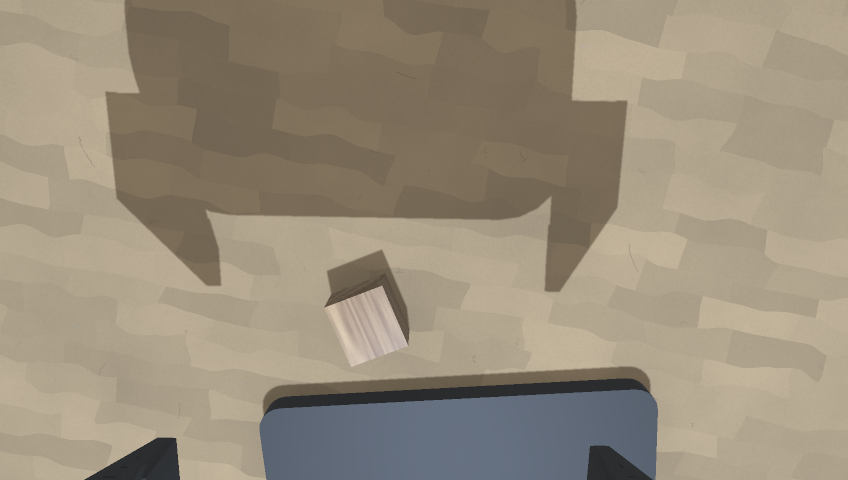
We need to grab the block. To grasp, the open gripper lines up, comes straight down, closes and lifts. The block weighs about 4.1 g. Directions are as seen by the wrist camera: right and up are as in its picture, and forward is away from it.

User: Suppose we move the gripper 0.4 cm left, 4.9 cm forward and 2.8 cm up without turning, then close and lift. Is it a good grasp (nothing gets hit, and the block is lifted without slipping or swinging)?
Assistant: Yes
